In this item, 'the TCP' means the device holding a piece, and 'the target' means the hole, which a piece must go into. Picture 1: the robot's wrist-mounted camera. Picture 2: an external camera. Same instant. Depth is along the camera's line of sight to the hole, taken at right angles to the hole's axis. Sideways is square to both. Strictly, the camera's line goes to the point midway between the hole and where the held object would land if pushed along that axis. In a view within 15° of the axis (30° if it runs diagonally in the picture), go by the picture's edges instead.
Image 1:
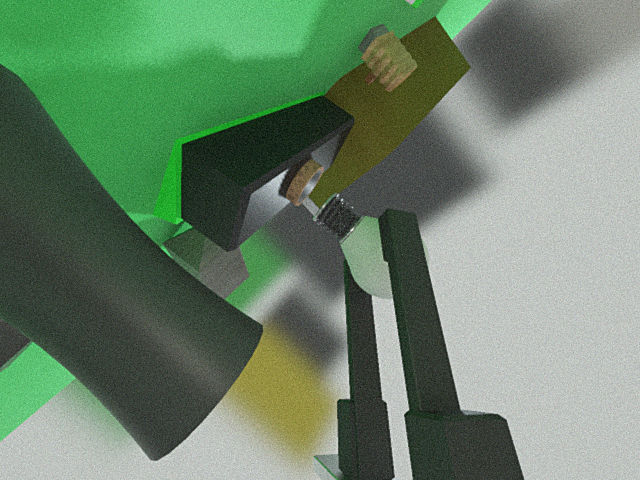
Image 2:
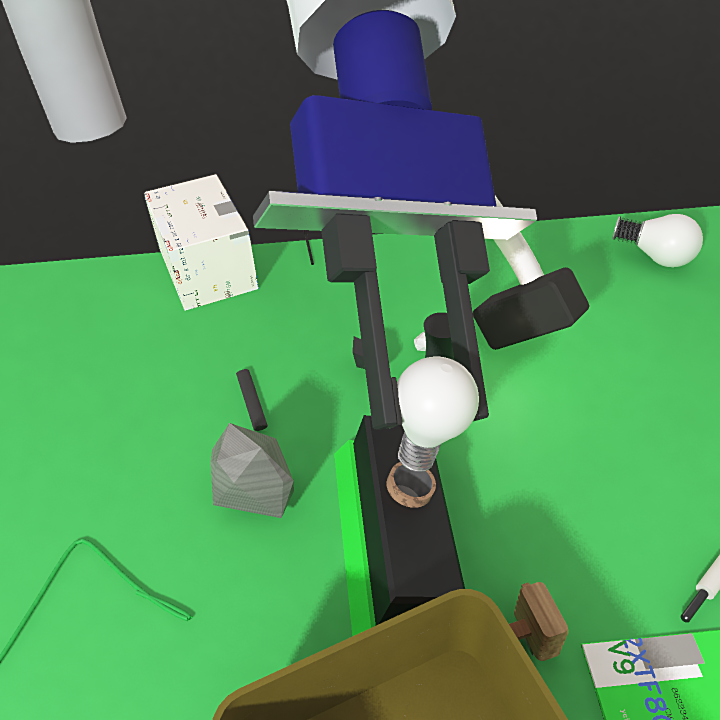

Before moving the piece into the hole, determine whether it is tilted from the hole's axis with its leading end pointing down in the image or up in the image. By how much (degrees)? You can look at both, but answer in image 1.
5° up

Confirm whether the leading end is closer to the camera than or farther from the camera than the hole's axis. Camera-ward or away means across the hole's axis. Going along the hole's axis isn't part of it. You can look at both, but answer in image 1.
closer

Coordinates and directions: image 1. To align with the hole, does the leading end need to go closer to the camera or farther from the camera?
farther

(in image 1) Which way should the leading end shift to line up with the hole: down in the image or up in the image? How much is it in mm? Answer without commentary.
4 mm up

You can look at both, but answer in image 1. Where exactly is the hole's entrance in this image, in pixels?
[310, 186]

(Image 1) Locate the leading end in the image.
[323, 206]

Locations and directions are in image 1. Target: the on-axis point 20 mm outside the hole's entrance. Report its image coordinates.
[345, 211]

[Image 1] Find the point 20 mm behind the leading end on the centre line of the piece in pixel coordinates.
[357, 234]

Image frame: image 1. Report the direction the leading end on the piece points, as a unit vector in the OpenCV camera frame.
[-0.76, -0.65, 0.02]

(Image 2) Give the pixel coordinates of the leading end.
[415, 458]

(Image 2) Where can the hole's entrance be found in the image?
[413, 480]

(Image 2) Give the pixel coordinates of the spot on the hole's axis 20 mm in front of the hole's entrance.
[426, 453]

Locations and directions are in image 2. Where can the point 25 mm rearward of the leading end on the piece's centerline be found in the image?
[428, 419]

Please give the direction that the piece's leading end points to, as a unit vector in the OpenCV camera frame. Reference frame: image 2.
[-0.17, 0.74, 0.65]

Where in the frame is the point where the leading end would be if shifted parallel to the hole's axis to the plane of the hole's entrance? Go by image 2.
[408, 472]

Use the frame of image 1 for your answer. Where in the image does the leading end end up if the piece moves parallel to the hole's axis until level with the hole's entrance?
[304, 192]
